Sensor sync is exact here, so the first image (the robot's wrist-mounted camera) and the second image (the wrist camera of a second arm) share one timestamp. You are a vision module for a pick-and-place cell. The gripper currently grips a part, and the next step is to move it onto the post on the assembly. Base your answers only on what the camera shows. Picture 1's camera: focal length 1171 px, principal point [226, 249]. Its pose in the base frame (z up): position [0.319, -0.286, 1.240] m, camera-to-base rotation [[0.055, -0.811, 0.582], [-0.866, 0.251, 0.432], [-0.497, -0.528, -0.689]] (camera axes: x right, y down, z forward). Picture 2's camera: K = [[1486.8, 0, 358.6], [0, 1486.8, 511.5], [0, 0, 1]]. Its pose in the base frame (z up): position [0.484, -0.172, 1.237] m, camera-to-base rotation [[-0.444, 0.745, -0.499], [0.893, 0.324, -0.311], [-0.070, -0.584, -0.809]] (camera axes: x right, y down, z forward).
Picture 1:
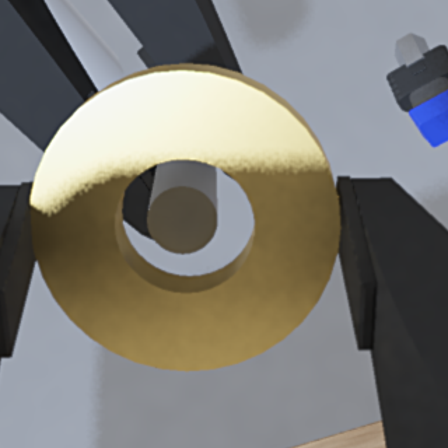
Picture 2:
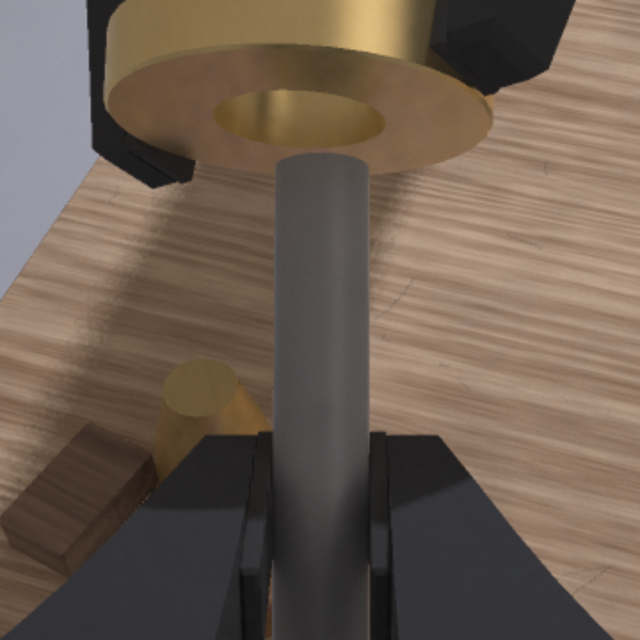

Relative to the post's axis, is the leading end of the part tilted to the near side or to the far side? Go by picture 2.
far side

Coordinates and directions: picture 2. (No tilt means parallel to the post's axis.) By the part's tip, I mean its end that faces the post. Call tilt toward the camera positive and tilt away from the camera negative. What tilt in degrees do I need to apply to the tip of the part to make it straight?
+2°

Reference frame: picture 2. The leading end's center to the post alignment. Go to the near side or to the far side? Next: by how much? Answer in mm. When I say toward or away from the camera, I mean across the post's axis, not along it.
1.0 mm to the far side

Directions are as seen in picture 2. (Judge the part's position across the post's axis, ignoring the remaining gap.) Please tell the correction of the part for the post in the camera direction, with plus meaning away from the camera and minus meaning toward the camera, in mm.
+1.0 mm

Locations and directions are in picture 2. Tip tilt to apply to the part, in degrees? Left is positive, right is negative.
-2°
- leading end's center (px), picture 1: [188, 212]
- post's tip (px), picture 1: [182, 220]
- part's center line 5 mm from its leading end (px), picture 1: [185, 224]
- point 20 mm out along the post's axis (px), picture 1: [178, 274]
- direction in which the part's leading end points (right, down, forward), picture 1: [0.04, -0.29, 0.96]
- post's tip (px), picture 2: [321, 168]
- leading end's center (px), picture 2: [299, 120]
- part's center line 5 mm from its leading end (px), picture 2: [302, 63]
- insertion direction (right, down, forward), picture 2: [0.00, 1.00, -0.10]
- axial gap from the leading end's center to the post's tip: 3.9 mm
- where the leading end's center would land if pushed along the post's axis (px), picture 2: [299, 164]
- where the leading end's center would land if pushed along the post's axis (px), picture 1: [189, 203]

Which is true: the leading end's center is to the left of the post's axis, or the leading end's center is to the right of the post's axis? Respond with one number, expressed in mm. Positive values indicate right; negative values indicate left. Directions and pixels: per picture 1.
0.8
